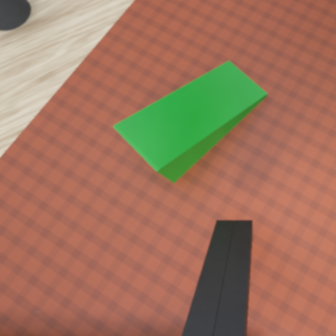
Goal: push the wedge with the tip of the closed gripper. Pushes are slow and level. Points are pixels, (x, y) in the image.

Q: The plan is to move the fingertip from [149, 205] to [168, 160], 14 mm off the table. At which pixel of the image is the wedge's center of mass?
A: [186, 125]

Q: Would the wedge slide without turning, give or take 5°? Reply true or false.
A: true
